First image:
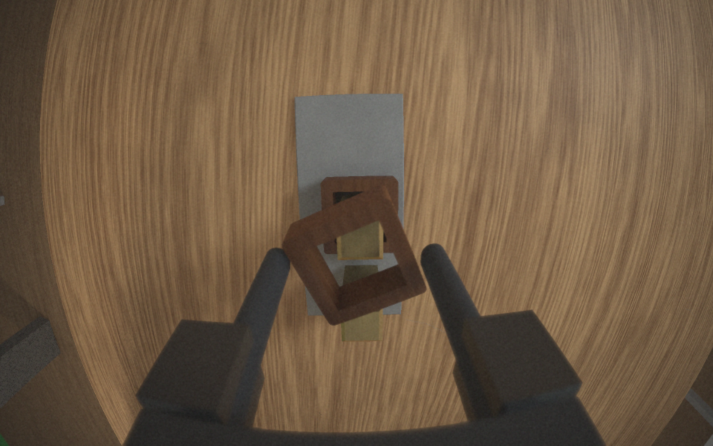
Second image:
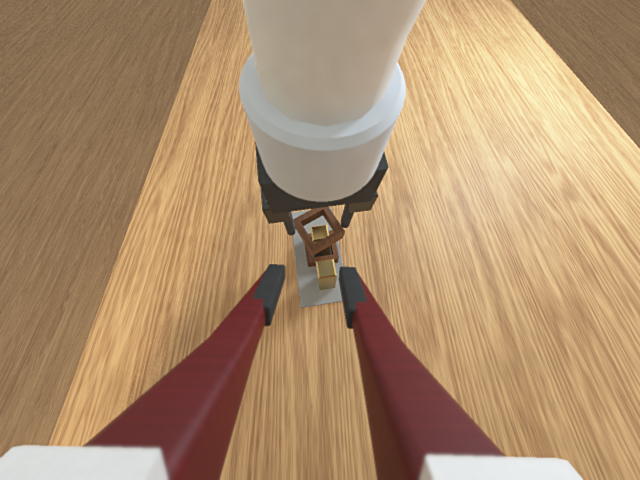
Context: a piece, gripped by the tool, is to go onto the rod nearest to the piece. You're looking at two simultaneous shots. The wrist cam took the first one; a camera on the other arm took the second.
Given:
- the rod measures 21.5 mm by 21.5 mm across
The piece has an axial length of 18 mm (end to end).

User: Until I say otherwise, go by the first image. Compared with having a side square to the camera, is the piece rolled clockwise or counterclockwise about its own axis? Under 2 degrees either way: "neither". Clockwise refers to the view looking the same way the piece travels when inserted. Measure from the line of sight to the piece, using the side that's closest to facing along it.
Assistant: Counterclockwise

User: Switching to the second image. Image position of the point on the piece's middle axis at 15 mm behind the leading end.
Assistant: (318, 227)

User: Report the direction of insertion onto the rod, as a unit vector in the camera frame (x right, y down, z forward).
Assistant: [0.03, 0.43, 0.90]

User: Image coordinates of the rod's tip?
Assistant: (319, 232)

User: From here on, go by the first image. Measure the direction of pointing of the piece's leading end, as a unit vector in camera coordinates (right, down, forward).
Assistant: [-0.02, -0.38, 0.92]

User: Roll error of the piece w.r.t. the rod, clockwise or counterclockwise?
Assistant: Counterclockwise

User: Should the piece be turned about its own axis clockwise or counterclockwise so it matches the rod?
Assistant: Clockwise

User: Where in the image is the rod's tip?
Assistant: (360, 239)

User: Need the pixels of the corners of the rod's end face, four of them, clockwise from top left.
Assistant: (340, 220), (379, 220), (379, 256), (341, 257)

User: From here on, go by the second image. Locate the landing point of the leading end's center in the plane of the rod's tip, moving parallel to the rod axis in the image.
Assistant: (318, 234)

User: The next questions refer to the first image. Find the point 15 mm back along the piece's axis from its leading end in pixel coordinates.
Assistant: (356, 265)

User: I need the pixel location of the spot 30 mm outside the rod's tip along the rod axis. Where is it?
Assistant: (360, 263)

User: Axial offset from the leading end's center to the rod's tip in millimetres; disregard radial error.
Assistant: 6.6 mm

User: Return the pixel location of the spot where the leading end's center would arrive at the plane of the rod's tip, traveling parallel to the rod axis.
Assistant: (356, 243)

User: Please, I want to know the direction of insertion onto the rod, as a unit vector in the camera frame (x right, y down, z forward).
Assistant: [0.01, -0.25, 0.97]

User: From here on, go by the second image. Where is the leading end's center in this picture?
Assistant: (318, 231)

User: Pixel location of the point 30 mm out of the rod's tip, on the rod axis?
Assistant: (319, 220)

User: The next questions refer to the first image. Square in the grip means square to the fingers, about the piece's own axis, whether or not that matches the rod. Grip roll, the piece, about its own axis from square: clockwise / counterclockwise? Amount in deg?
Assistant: Counterclockwise, 22.6 degrees

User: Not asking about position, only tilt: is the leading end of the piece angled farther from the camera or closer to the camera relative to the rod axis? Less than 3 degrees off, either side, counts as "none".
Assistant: Closer

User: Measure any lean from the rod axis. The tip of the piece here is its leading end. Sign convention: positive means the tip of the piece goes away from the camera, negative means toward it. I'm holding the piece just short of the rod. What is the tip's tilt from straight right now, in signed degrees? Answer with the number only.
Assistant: -7.7

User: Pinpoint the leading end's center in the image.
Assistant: (356, 248)

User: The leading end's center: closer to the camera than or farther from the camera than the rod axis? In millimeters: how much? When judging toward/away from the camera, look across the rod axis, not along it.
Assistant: Farther, 2.0 mm

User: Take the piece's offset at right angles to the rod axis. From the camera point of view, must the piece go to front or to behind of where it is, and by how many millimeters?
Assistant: To front, 2.0 mm

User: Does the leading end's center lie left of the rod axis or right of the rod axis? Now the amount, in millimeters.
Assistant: Left, 1.6 mm
